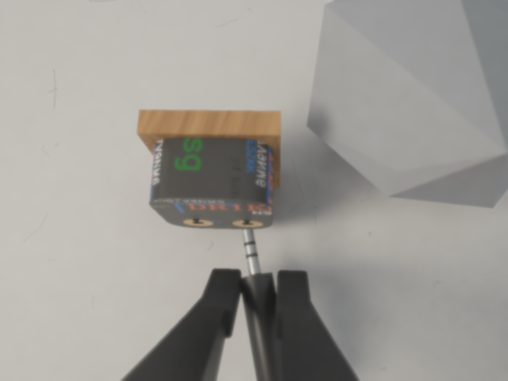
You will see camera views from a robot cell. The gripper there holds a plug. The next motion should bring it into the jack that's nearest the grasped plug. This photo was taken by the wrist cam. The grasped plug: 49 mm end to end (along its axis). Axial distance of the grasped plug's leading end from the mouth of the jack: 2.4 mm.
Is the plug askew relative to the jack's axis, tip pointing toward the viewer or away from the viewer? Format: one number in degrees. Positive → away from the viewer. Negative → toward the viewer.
-0.7
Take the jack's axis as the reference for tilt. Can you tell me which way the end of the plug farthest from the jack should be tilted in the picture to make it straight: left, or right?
Left
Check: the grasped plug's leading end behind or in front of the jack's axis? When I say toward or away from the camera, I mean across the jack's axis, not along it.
in front
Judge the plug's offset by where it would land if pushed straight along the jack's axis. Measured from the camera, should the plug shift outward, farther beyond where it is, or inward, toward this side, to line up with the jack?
Outward
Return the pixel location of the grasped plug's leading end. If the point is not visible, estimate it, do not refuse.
(246, 228)
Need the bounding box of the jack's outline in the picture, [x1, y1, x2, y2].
[241, 222, 253, 225]
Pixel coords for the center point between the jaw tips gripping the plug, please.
(259, 281)
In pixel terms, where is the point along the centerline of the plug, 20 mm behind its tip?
(259, 296)
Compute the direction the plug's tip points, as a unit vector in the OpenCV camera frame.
[-0.18, -0.95, 0.25]
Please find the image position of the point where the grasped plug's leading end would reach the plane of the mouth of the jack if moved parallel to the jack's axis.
(247, 220)
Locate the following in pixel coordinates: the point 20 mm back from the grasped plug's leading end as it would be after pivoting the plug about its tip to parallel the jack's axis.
(244, 298)
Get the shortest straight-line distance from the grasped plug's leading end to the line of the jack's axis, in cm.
0.5
